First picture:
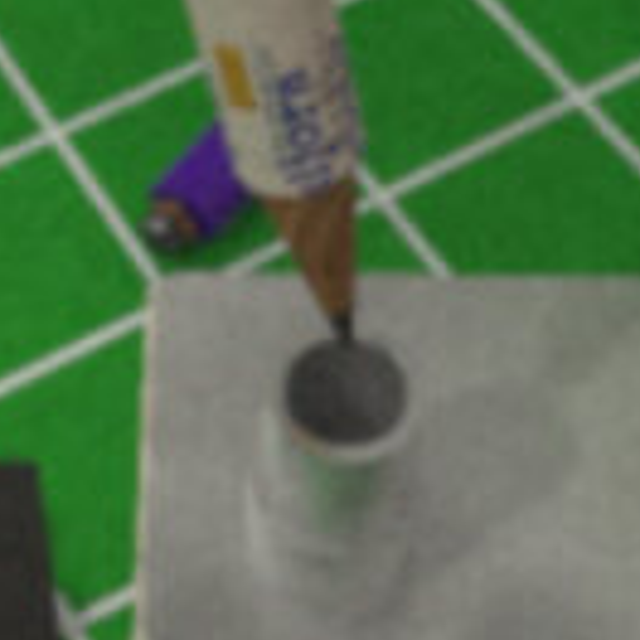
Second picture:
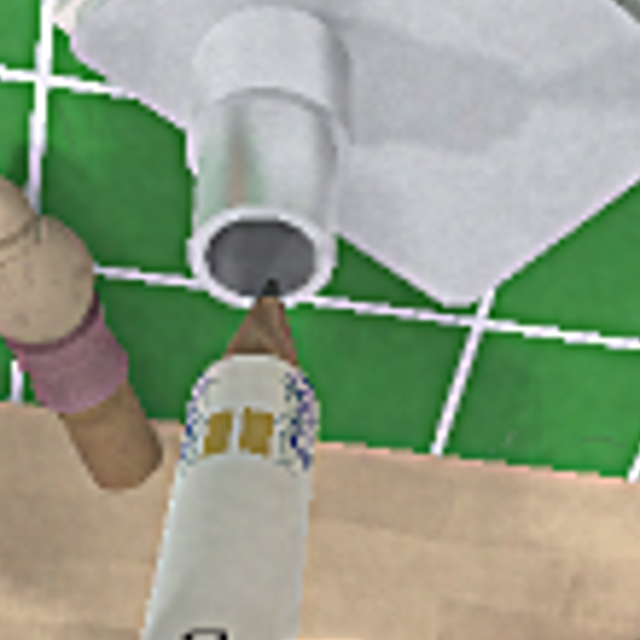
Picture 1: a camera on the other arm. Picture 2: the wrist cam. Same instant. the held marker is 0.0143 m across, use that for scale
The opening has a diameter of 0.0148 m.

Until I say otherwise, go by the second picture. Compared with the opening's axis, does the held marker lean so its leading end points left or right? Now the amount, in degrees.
right, 2 degrees

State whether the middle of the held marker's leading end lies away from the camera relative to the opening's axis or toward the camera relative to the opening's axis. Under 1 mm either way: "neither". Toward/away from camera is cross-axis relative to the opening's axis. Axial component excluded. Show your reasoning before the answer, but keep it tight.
The second picture: leading end at (272, 283), opening at (261, 259)
The first picture: leading end at (348, 345), opening at (345, 391)
Let g be the gap along the axis, d the offset away from the second picture's camera, and s the offset to the right in the second picture
s ≈ 1.6 mm
In the second picture it looks 3.0 mm out along the axis: 0.69 g + 0.73 d = 3.0
In the first picture it looks 5.4 mm out along the axis: 0.49 g - 0.62 d + 0.6 s = 5.4
Solving: g = 6.5 mm, d = -2.0 mm
So: toward

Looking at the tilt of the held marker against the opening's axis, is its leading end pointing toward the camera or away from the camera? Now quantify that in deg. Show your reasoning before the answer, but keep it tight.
If it were straight, the held marker would be seen about 44° from end-on
It's seen about 28° from end-on
Its back end leans 44 - 28 = 16° toward the camera, so its leading end points away from the camera
So: away, 16 degrees
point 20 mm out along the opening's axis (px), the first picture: (354, 301)
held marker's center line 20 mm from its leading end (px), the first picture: (317, 223)
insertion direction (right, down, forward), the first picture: [0.09, 0.60, 0.79]
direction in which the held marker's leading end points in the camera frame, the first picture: [0.28, 0.74, 0.61]
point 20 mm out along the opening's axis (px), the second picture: (254, 370)
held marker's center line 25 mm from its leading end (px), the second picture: (258, 382)
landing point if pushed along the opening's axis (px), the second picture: (274, 248)
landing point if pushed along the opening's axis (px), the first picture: (345, 372)
